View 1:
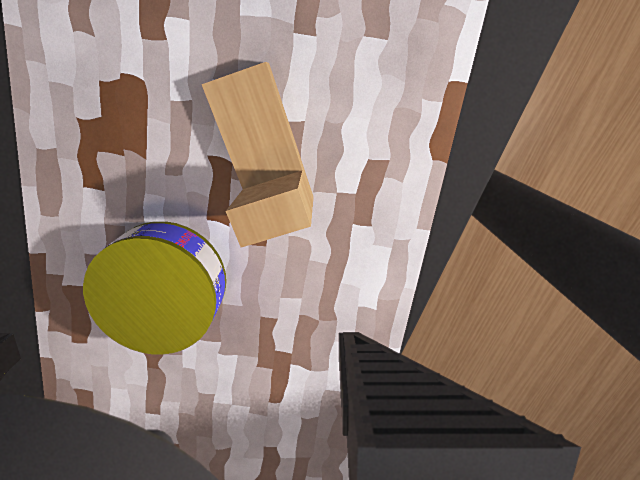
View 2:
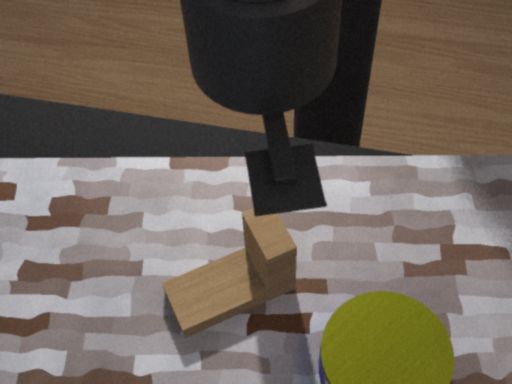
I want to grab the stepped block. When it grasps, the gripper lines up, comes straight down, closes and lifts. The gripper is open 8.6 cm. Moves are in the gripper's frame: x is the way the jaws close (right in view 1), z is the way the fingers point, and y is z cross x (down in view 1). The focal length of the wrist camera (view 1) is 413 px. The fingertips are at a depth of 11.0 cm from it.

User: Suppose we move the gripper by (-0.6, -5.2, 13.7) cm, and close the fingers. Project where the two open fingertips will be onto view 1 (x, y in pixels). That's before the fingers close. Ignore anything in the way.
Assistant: (158, 112) and (319, 110)

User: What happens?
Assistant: The fingers miss it, and close on air.

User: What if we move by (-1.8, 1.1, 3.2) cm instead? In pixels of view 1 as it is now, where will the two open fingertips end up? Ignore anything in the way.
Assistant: (37, 320) and (282, 319)

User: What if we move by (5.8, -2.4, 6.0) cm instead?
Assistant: (259, 200) and (485, 198)
